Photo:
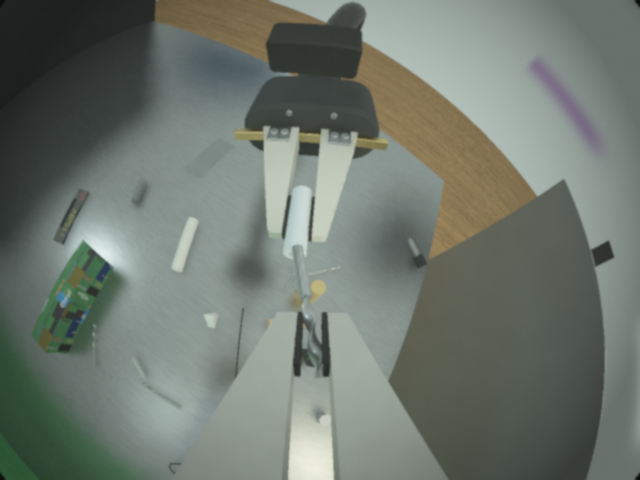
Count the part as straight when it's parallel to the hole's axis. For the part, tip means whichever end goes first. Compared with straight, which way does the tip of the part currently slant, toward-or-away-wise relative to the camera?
Away from the camera

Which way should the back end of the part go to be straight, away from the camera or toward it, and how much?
Away from the camera, 13.6 degrees.

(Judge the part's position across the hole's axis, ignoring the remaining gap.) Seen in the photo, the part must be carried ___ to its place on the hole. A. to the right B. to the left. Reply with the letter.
B

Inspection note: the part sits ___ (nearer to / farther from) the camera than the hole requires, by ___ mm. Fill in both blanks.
Nearer to, 11.9 mm

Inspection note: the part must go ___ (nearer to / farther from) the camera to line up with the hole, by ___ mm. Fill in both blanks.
Farther from, 11.9 mm

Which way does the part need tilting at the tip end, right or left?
Right

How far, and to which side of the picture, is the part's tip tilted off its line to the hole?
12.0° to the left
